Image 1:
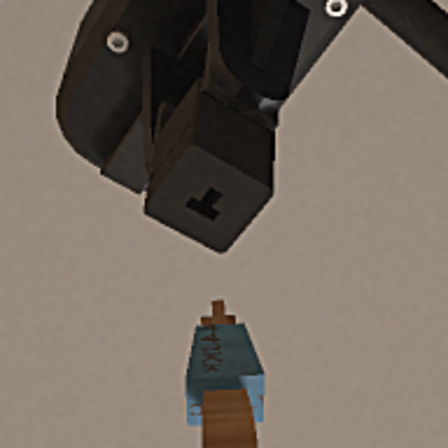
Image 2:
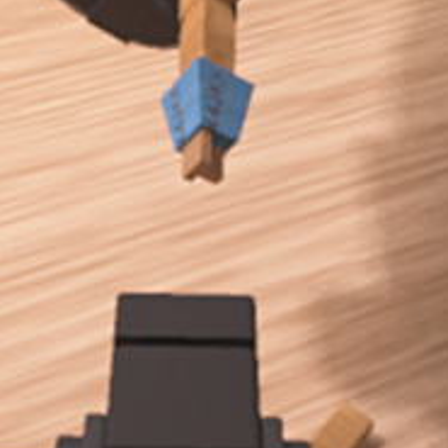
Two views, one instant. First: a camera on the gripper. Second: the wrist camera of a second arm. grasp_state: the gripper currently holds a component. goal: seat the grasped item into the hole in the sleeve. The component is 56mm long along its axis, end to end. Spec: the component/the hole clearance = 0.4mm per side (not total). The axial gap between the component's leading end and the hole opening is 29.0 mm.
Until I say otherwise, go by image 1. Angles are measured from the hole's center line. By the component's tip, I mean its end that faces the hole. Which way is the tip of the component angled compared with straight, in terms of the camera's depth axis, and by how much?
Toward the camera, 3°
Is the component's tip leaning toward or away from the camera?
It's leaning toward the camera.
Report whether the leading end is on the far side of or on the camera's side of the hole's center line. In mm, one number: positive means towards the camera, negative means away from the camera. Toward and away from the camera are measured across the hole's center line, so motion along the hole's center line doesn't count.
1.2
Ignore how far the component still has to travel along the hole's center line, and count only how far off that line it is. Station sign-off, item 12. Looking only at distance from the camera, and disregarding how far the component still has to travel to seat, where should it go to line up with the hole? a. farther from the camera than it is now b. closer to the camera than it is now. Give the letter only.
a
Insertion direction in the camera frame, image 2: [-0.02, 0.71, -0.71]
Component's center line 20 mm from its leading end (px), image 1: (226, 415)
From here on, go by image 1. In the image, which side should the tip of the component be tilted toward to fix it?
Right
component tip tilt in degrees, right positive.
-7
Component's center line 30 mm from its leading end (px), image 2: (207, 37)
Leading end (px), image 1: (217, 311)
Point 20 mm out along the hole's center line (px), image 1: (200, 277)
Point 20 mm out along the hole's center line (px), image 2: (187, 229)
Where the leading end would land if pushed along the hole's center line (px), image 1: (227, 198)
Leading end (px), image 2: (206, 175)
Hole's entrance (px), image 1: (207, 202)
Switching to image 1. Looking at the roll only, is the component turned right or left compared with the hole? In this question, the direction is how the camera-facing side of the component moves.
Left
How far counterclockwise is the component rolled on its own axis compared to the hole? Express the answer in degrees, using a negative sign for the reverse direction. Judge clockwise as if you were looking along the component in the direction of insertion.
32
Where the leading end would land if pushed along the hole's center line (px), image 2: (206, 327)
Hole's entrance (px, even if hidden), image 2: (185, 338)
